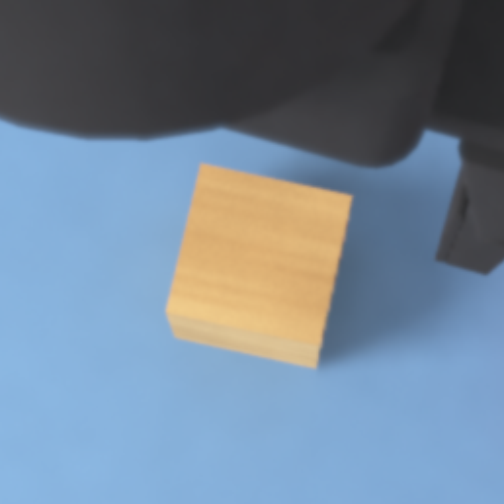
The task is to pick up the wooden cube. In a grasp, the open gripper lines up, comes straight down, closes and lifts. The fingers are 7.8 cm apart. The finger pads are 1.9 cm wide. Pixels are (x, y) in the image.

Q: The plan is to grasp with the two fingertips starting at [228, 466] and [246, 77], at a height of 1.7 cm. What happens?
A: It's held firmly, and lifts cleanly.
